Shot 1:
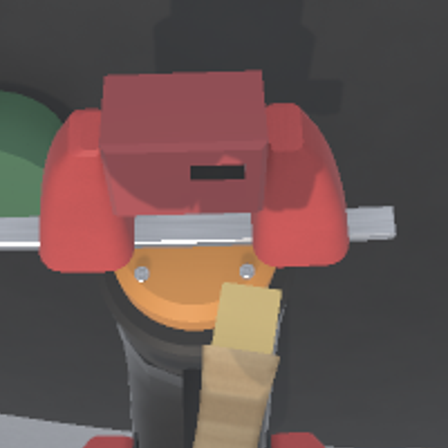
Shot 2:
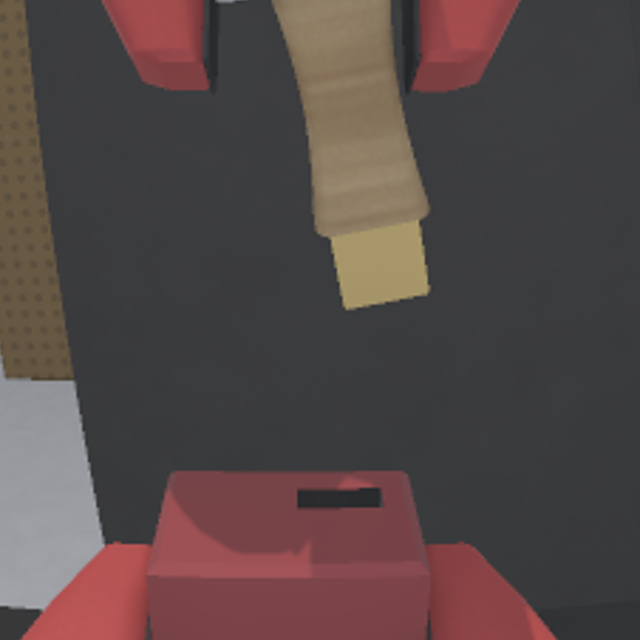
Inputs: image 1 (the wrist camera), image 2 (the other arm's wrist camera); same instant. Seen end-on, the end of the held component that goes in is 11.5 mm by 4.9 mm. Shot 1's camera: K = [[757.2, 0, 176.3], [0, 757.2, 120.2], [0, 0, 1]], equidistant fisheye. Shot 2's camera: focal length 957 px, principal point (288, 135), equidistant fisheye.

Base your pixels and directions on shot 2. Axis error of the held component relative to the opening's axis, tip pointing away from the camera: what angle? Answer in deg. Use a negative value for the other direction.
16
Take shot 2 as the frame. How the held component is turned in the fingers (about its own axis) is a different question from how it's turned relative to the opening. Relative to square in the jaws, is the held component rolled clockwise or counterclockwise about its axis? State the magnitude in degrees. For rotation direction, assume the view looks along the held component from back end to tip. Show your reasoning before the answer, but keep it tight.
Across its tip, its midline runs from (345, 300) to (424, 284)
Square in the fingers, that would run from (345, 298) to (424, 285)
So it's rolled about 3° counterclockwise
=> 3 degrees counterclockwise
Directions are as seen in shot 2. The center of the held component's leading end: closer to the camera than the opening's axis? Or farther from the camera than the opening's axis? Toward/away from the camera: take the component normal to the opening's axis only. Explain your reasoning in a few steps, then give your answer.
Shot 2: tip at (385, 292), opening at (339, 498)
Shot 1: tip at (252, 288), opening at (218, 172)
Let g be the gap along the axis, d the offset away from shot 2's camera, and s the offset to the right in shot 2
s ≈ 5.5 mm
In shot 2 it looks 27.9 mm out along the axis: 0.86 g + 0.51 d - 0.01 s = 27.9
In shot 1 it looks 22.9 mm out along the axis: 0.81 g - 0.58 d + 0.06 s = 22.9
Solving: g = 30.4 mm, d = 3.5 mm
=> farther
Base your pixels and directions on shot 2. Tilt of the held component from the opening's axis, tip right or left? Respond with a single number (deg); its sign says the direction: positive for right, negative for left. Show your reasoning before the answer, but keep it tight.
Tip at (385, 292)
30 mm back along its center line: (349, 90)
If it were straight, that would be at (389, 71)
The difference has a component of 40.4 px left
At about 7.98 px/mm, that's 40.4 / 7.98 = 5.1 mm
Its back end leans asin(5.1 / 30) = 10° that way, so its tip points right
=> 10
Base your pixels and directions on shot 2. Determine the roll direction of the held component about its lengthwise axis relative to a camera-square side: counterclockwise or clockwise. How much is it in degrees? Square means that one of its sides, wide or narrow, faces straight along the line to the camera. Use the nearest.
2 degrees counterclockwise
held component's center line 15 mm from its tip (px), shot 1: (239, 363)
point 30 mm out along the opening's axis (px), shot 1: (222, 294)
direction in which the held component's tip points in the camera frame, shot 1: [0.18, -0.90, 0.40]
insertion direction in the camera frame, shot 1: [0.00, -0.77, 0.64]
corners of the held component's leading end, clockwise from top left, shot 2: (343, 290), (421, 275), (427, 293), (346, 309)
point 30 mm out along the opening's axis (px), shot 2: (344, 303)
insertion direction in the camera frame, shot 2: [0.00, 0.99, 0.16]
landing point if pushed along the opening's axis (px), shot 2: (378, 486)
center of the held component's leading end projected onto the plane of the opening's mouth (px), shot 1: (244, 163)
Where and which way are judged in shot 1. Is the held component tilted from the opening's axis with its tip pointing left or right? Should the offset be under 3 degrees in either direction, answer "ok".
right
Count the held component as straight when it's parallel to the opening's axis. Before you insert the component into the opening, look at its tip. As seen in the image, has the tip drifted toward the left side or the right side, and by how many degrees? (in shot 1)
The right side, 12 degrees
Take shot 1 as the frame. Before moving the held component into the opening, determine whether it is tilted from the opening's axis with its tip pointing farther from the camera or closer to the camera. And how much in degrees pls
15 degrees closer
